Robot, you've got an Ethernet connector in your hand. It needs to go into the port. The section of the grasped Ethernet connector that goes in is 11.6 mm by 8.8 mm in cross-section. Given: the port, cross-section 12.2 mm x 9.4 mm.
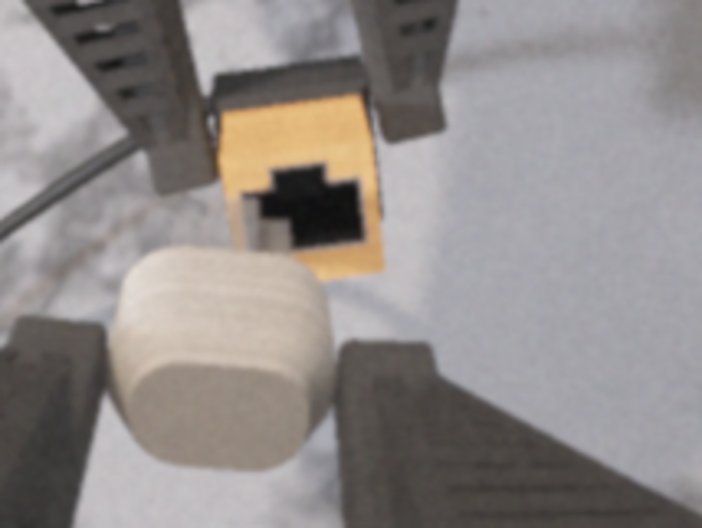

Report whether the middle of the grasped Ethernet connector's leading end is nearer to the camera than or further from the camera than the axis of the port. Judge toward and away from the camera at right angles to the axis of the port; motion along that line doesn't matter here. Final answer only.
further
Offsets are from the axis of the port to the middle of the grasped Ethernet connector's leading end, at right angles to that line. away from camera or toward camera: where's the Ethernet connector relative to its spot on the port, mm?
away from camera, 0.9 mm
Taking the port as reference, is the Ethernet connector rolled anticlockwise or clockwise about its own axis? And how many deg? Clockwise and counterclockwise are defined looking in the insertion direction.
clockwise, 13.0°
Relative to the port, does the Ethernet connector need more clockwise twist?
No.
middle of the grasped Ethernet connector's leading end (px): (227, 246)
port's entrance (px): (304, 217)
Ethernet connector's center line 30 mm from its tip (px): (219, 399)
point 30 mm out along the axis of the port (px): (319, 358)
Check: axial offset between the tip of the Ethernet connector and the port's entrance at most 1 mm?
no
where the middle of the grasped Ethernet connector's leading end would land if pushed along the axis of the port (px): (228, 228)
